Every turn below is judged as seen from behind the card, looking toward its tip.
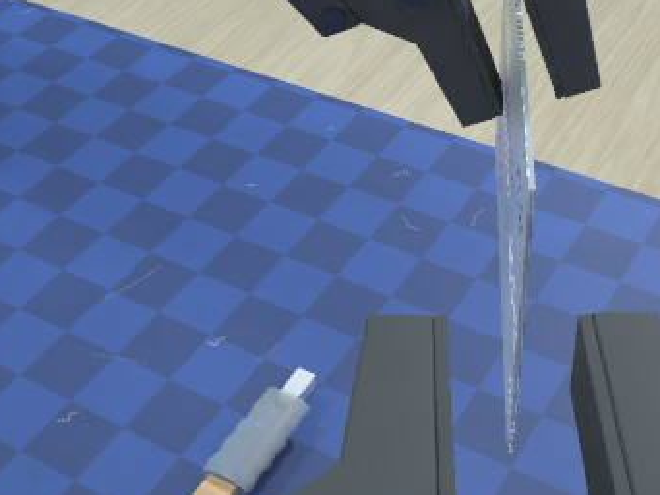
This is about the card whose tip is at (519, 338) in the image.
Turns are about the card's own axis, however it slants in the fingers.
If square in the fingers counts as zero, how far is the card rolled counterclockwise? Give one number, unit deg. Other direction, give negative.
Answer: 20

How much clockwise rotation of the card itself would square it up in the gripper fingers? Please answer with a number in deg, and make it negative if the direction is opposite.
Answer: 20
